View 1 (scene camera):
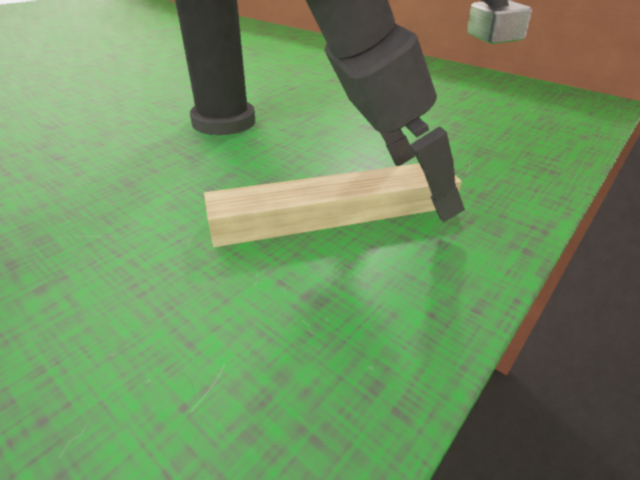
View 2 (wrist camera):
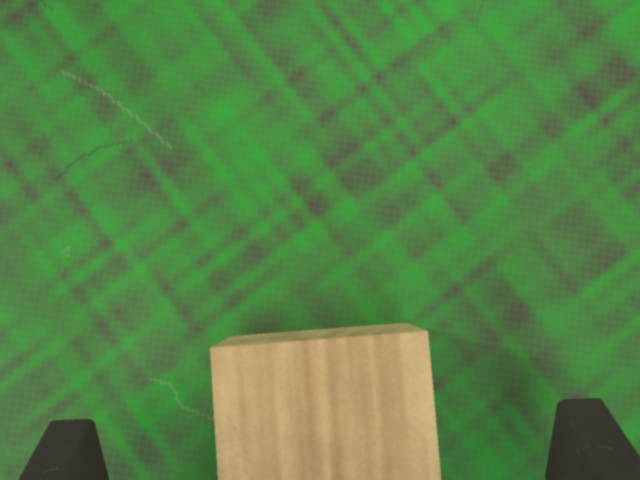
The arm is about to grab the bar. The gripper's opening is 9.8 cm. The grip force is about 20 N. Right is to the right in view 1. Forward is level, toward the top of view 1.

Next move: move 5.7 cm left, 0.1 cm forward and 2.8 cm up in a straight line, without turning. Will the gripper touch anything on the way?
No
